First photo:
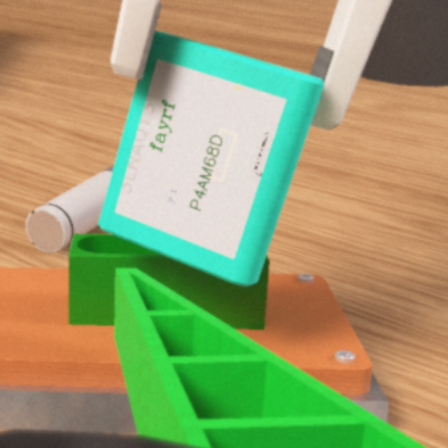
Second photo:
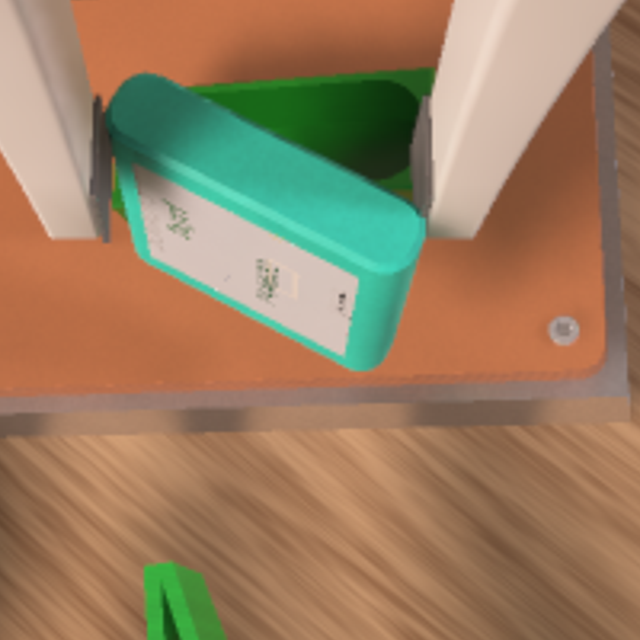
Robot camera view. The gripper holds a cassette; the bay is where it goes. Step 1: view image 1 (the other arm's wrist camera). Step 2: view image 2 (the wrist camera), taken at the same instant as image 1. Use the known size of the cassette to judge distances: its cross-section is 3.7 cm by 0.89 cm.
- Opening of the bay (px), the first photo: (167, 245)
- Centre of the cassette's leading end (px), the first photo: (174, 254)
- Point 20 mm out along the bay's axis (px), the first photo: (170, 162)
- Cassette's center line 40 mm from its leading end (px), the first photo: (231, 67)
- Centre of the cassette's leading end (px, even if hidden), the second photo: (262, 287)
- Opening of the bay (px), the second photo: (270, 137)
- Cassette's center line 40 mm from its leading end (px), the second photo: (263, 177)
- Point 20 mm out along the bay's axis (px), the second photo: (233, 80)
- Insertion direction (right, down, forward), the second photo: [0.24, 0.32, 0.92]
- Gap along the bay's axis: 5 mm
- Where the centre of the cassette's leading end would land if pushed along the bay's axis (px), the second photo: (272, 298)
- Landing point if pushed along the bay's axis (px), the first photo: (173, 276)

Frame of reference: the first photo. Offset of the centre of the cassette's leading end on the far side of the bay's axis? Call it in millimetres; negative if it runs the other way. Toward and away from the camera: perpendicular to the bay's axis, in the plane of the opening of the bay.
-23

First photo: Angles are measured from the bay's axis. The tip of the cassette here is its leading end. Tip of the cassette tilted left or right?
Left

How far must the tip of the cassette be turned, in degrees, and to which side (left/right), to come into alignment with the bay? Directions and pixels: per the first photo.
14 degrees, right

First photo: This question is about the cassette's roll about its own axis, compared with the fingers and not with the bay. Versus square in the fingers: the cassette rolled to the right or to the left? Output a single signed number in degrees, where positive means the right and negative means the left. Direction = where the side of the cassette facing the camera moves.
-28

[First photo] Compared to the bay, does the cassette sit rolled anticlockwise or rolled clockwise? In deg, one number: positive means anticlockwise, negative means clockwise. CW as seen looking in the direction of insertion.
-27

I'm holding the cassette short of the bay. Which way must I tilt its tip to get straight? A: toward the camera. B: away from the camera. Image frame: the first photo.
B

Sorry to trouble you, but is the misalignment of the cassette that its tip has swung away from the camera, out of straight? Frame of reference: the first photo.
No
